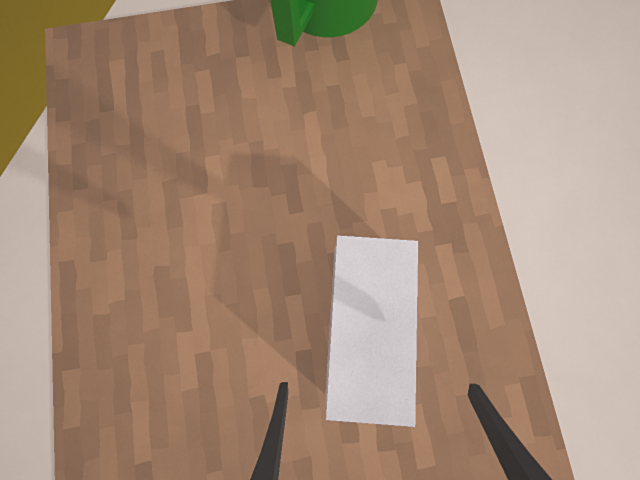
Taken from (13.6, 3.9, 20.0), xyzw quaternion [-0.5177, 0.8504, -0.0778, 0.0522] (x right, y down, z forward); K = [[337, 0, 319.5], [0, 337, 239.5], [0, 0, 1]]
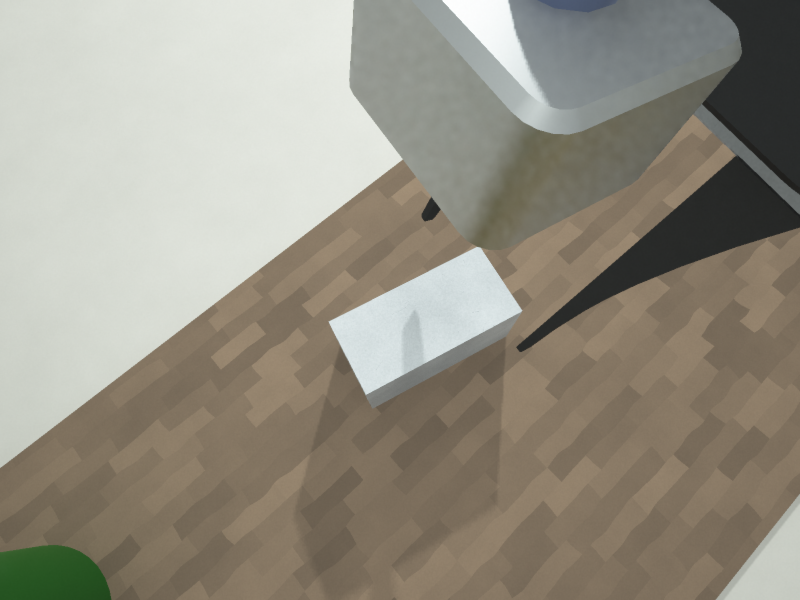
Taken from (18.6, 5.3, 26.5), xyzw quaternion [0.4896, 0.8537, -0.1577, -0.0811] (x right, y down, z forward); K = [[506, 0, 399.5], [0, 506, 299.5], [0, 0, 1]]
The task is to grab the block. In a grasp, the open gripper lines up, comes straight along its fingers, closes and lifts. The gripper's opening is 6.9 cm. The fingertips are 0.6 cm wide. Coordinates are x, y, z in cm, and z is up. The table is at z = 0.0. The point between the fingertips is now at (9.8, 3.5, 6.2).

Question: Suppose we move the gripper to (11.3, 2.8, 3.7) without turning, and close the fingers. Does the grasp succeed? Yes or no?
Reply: Yes

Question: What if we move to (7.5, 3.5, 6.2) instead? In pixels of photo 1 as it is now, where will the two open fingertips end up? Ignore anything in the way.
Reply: (315, 446) and (502, 448)

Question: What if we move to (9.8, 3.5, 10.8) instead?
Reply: (269, 432) and (546, 434)

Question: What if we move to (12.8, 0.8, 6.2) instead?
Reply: (314, 285) and (485, 286)

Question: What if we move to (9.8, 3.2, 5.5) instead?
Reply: (294, 380) and (465, 382)

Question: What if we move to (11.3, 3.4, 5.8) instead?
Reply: (275, 350) and (446, 352)

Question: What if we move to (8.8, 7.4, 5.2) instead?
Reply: (214, 452) and (387, 454)
